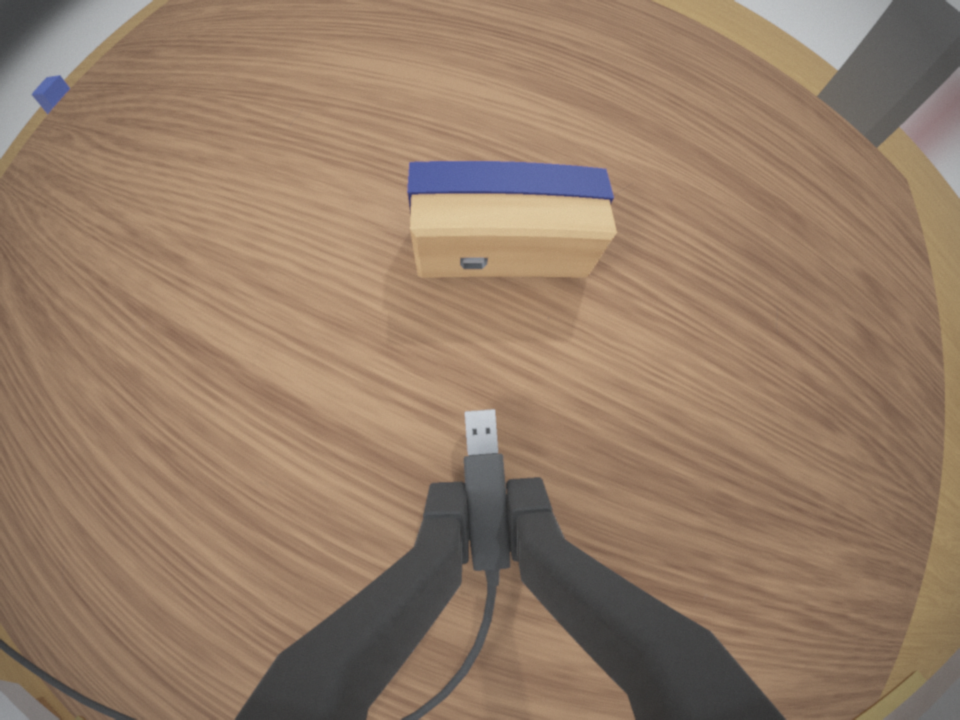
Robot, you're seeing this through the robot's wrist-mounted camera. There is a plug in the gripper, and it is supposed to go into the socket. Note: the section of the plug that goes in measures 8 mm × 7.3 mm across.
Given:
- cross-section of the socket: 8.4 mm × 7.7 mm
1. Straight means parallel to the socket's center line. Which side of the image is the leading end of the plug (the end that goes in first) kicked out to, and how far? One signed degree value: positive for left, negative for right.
2°
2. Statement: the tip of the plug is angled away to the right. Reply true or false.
false
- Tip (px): [479, 411]
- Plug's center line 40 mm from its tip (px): [490, 553]
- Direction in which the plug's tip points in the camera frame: [-0.08, -0.97, 0.22]
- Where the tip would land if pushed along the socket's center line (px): [473, 265]
